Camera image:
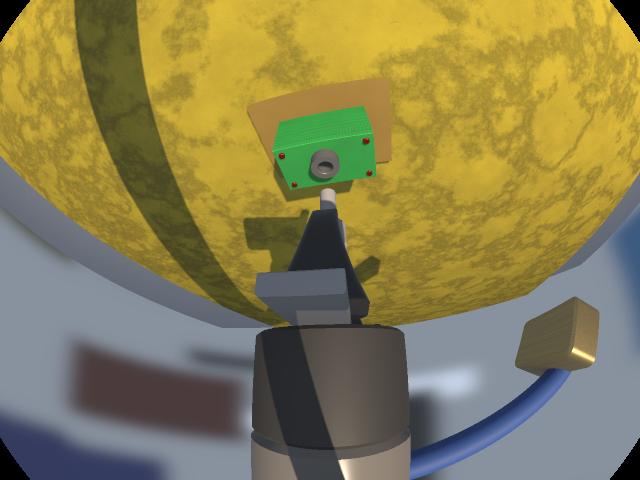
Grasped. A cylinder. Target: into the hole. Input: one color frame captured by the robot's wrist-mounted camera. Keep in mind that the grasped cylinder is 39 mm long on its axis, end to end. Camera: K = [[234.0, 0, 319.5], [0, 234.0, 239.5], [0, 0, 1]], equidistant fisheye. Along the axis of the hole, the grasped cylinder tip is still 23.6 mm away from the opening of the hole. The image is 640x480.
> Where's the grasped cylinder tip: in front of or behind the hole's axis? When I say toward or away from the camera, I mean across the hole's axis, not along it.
Behind
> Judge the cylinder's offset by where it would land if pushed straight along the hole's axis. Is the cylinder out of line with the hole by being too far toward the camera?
No
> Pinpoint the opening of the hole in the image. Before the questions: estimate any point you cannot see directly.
(325, 168)
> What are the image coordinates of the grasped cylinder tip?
(327, 193)
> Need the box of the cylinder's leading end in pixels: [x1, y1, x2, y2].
[320, 188, 335, 199]
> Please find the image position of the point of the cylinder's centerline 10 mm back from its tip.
(328, 205)
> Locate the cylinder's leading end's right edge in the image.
(335, 193)
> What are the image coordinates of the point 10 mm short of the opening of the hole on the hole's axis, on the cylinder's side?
(325, 177)
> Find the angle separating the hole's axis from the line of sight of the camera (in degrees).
40 degrees
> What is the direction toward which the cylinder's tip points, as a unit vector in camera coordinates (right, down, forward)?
[0.00, -0.84, 0.54]
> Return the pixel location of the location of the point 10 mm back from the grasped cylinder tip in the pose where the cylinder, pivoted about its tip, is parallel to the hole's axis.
(328, 205)
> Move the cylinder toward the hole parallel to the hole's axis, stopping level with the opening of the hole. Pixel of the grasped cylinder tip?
(326, 169)
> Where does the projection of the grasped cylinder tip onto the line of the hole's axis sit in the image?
(326, 192)
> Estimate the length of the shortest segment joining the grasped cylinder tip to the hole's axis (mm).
2 mm
